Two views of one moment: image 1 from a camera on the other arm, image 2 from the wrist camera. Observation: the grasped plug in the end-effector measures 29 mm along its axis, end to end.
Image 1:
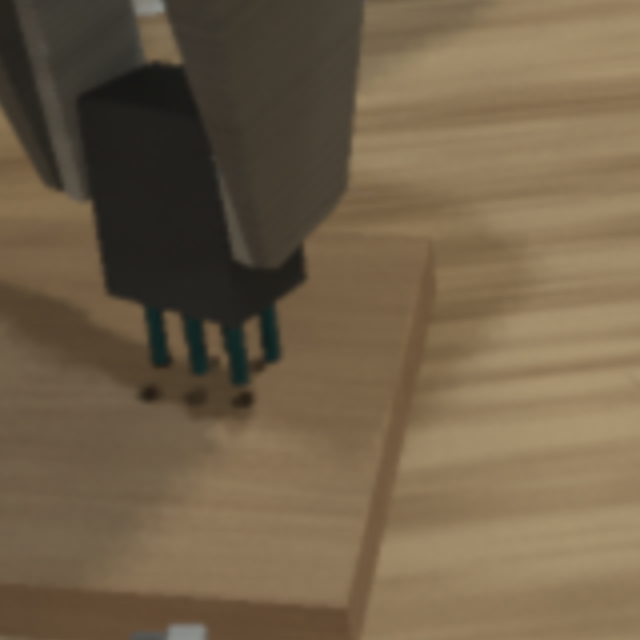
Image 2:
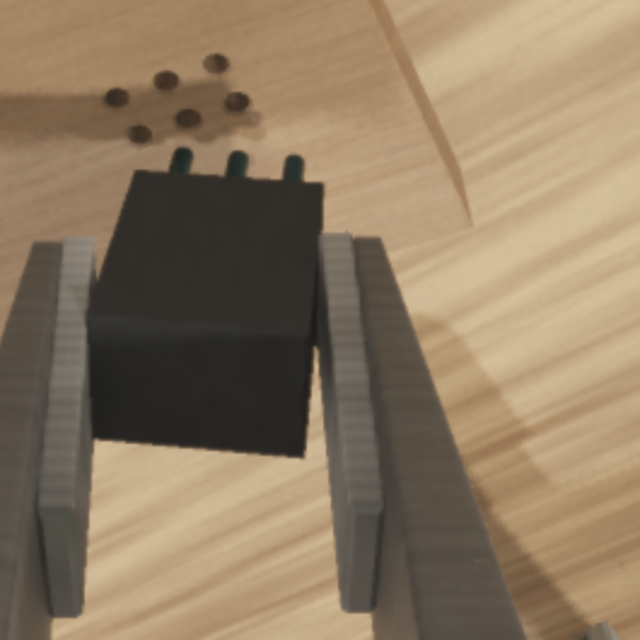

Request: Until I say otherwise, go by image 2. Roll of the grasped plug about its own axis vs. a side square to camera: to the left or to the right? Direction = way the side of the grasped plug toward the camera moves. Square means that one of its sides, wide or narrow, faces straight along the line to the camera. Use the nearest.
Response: Left
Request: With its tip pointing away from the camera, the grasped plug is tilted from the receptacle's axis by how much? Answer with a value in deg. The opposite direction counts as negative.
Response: 13
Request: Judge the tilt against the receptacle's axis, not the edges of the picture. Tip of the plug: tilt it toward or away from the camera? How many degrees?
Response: Toward, 13°
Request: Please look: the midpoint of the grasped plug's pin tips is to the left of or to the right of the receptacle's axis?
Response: Right
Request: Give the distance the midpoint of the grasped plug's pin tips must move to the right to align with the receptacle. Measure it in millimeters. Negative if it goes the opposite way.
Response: -6
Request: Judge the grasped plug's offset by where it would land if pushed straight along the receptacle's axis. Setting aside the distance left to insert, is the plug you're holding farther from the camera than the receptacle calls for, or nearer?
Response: Farther
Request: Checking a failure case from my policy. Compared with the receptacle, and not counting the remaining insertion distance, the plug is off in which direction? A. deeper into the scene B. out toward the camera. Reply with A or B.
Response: A
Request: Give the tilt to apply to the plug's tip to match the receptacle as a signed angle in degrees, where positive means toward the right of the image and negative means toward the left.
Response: -8°
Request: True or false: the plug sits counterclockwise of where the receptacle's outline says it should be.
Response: False.
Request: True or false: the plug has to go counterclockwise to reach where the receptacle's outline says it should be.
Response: True.
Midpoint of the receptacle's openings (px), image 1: x=202, y=378
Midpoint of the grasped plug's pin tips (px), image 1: x=216, y=359
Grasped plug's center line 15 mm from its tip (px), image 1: x=198, y=222
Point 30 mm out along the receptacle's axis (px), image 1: x=152, y=152
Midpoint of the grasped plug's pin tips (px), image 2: x=238, y=184
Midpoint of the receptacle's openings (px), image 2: x=177, y=102
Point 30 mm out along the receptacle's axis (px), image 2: x=174, y=359
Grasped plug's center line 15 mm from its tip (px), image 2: x=218, y=279
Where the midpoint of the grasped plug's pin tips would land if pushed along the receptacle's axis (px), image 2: x=236, y=125
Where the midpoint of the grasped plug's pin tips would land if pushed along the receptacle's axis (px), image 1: x=228, y=414
